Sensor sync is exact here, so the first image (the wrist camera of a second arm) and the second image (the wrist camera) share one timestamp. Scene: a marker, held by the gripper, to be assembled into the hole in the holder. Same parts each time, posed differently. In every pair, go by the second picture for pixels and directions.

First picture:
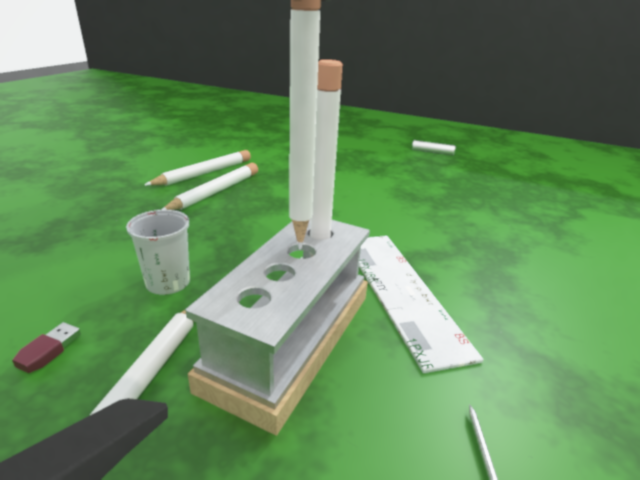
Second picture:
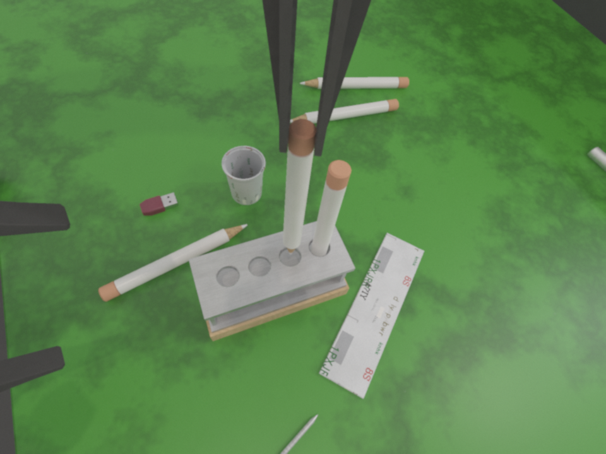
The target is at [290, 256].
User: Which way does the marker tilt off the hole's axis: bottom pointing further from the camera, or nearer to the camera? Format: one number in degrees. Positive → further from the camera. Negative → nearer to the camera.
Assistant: 0
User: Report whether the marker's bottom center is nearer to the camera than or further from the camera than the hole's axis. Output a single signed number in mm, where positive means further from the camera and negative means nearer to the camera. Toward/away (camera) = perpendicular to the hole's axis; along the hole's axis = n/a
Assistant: +2

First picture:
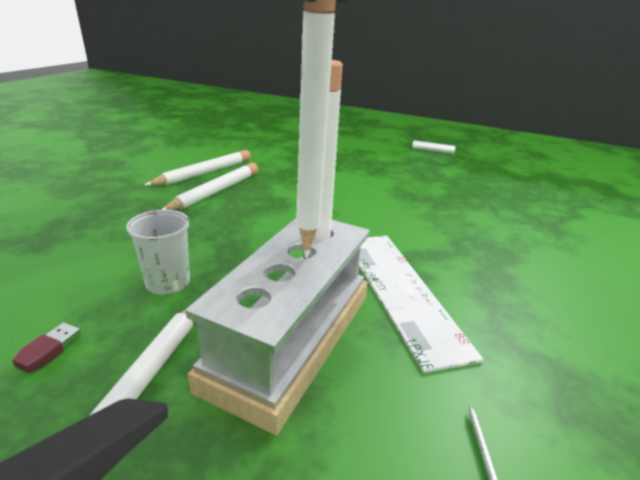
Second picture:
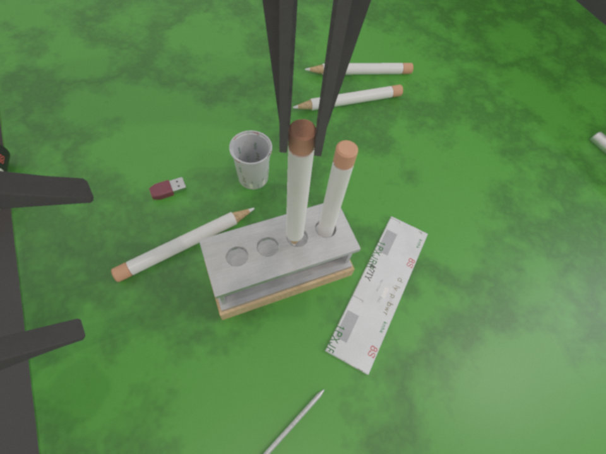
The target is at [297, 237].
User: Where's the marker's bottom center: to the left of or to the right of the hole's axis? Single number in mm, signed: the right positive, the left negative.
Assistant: -2
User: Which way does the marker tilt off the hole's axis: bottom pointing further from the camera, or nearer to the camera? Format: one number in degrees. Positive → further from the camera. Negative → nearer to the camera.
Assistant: +2
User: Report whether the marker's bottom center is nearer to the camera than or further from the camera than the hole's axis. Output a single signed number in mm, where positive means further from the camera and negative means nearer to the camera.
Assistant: -7

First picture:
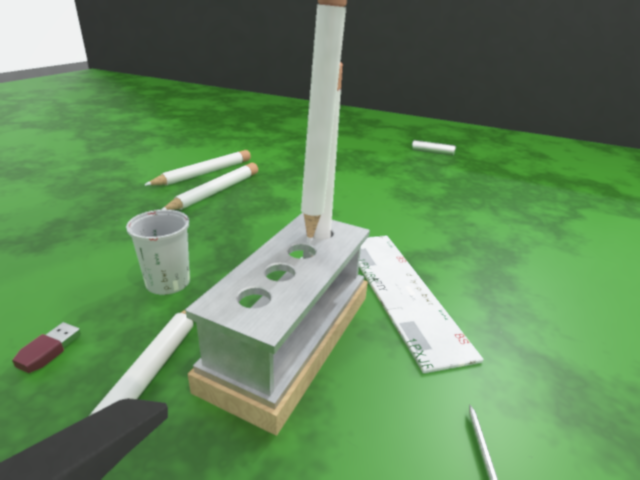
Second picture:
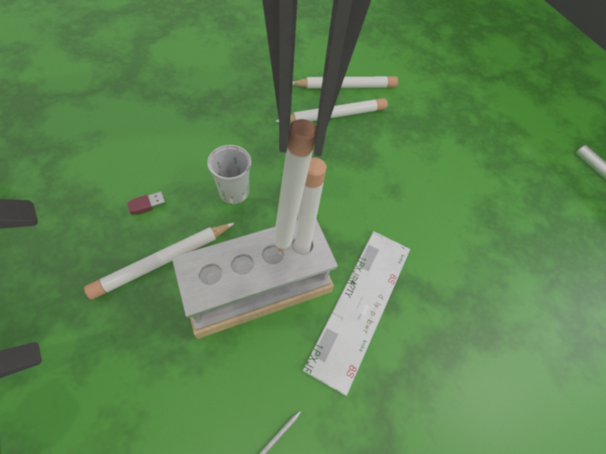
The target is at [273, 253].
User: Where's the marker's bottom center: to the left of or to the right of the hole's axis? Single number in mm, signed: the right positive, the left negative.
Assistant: +5
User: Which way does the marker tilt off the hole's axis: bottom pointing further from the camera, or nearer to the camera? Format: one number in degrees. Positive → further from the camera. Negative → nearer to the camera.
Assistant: 0
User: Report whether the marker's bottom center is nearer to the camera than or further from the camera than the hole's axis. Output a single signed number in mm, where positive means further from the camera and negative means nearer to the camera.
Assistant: -1

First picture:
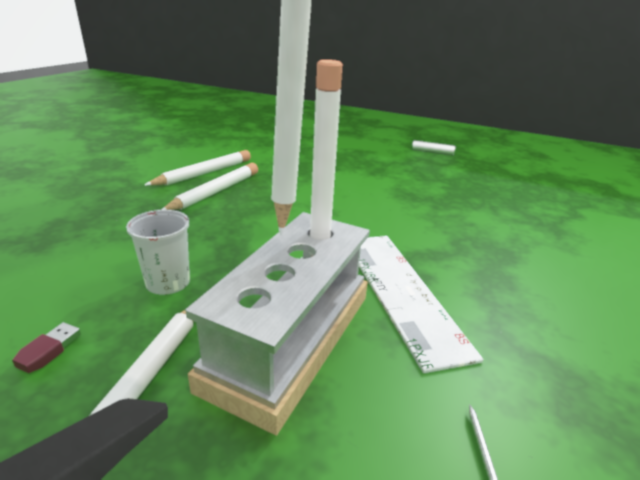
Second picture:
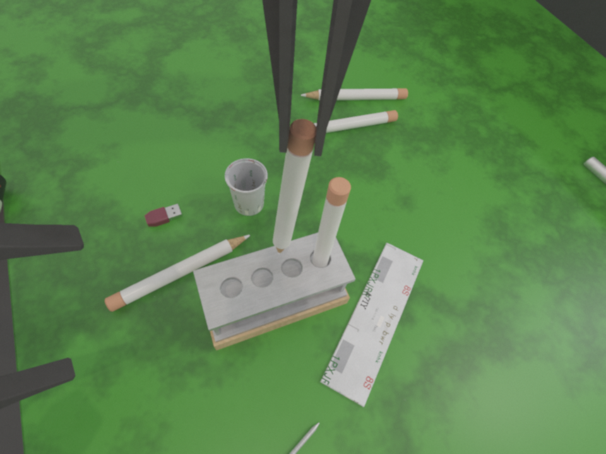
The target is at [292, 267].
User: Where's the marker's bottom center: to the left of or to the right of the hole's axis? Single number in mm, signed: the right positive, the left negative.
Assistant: -10
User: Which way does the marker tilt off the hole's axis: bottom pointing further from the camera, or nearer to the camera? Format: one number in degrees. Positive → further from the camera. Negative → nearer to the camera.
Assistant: 0
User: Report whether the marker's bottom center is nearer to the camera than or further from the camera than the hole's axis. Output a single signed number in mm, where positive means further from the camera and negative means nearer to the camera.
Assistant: +5

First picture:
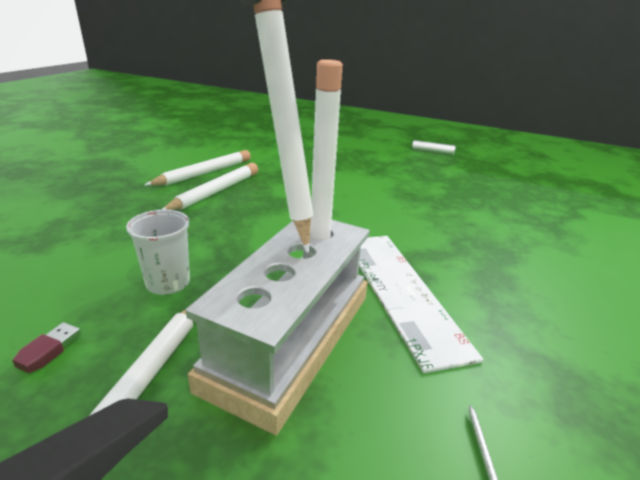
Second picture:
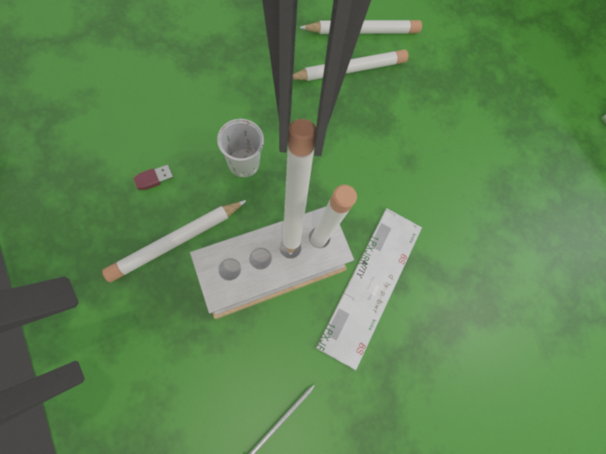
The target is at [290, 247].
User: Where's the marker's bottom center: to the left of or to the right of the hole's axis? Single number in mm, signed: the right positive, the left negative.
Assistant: 0
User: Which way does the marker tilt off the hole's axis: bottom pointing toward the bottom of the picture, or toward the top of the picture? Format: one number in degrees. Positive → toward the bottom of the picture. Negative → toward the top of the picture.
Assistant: +14
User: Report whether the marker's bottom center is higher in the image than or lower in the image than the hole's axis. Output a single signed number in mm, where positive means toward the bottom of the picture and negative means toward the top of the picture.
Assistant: +5
